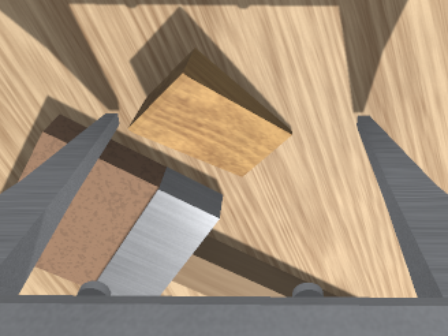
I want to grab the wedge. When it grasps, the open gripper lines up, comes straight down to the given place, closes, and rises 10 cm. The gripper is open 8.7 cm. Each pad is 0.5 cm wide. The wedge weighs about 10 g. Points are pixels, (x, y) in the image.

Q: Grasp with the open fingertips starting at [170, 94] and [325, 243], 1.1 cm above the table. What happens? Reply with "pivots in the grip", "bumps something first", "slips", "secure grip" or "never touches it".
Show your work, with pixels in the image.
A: Way in: a finger hits the wedge at [155, 109].
Answer: bumps something first
